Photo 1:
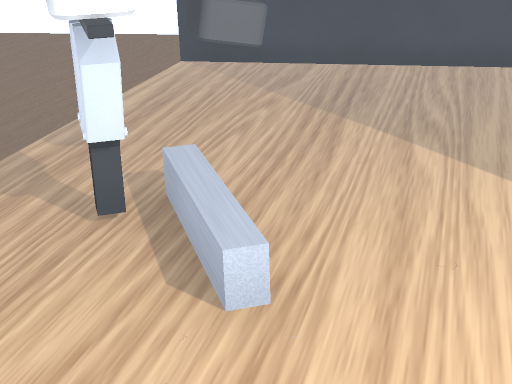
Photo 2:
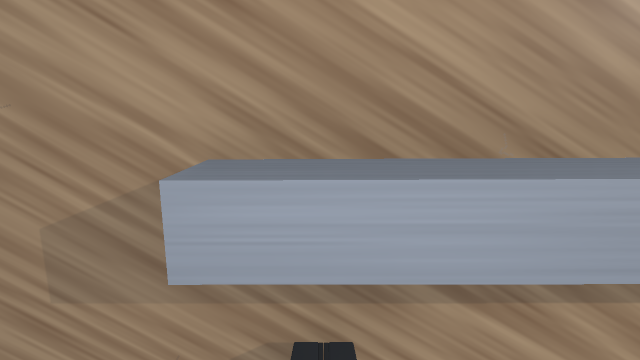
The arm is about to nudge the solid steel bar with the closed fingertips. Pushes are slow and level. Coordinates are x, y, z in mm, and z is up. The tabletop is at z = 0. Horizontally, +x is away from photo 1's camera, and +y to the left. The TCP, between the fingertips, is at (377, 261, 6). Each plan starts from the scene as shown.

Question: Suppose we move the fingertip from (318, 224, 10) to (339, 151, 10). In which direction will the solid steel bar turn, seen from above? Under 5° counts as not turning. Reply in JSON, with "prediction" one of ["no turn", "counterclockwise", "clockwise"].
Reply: {"prediction": "counterclockwise"}

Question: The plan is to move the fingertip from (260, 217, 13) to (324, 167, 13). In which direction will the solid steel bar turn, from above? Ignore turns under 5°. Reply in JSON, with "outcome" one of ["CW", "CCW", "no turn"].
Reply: {"outcome": "CCW"}

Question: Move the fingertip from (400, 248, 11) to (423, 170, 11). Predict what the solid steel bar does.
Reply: It slides, and turns clockwise by about 40° (seen from above).

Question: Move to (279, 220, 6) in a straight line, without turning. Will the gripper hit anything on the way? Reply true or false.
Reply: false

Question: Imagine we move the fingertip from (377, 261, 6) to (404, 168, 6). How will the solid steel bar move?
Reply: It slides, and turns clockwise by about 40° (seen from above).

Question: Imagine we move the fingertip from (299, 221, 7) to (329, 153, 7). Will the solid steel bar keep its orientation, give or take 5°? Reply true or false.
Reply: false

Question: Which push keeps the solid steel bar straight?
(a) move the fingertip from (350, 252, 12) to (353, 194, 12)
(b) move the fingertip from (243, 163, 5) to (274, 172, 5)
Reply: (b)

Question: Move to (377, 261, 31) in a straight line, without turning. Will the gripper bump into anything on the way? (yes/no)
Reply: no

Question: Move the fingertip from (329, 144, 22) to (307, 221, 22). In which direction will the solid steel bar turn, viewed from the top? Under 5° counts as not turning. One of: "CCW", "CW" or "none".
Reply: CW

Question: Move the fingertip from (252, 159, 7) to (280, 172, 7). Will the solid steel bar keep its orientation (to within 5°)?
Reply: Yes.

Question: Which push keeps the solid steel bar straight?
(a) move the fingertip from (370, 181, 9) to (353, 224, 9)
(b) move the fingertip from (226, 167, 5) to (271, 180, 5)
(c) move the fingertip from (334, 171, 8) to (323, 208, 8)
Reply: (b)

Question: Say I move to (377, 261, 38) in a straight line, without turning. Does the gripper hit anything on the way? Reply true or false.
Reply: false
